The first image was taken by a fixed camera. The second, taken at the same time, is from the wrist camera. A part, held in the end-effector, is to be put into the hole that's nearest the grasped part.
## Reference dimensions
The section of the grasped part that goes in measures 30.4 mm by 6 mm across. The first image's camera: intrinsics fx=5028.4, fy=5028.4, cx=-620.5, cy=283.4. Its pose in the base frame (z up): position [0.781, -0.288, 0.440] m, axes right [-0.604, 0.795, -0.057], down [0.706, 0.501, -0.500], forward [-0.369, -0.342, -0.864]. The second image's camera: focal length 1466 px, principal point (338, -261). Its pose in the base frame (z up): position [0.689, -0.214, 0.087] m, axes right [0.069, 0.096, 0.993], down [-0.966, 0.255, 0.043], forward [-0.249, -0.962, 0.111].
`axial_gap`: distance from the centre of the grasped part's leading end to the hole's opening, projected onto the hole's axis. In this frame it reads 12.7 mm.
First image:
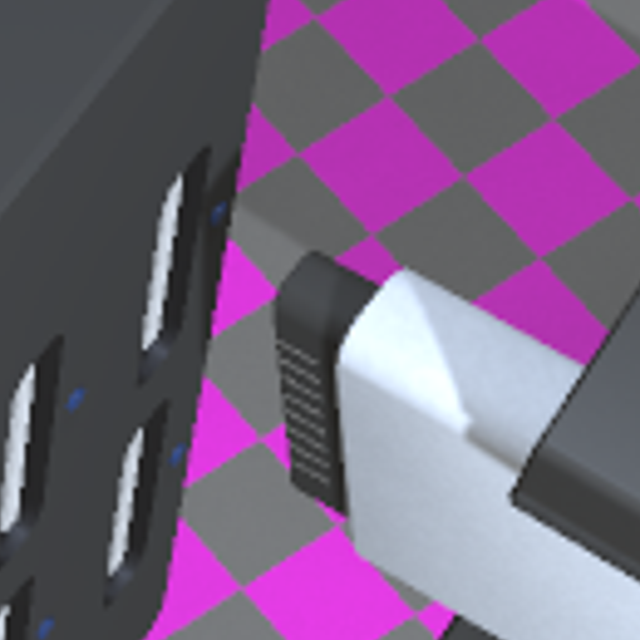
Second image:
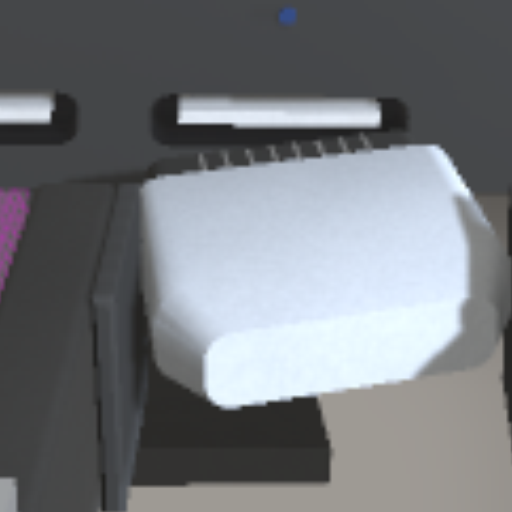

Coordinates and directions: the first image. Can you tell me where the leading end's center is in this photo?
(303, 370)
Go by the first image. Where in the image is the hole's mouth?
(172, 269)
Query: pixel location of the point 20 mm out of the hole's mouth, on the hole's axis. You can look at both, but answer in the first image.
(396, 401)
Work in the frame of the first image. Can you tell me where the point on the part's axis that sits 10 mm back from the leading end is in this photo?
(413, 434)
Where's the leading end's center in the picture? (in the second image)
(281, 167)
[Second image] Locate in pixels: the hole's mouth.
(280, 122)
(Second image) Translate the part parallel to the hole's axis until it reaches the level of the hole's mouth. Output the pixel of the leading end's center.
(275, 110)
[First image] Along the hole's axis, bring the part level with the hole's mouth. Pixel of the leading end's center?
(161, 287)
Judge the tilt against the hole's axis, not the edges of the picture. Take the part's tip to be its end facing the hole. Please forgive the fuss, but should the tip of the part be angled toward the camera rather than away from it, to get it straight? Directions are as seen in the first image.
Yes
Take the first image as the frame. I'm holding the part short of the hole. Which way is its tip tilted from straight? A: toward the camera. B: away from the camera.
B
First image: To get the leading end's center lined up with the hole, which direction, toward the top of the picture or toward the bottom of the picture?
Up
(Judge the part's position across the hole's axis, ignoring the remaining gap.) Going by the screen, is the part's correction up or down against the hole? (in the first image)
The correction is up on the screen.
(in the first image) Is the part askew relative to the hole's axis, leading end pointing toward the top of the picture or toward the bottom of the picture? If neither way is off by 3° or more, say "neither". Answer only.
neither
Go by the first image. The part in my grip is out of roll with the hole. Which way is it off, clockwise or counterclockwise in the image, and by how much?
Counterclockwise, by 4°.
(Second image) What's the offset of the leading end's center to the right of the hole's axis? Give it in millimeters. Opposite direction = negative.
0
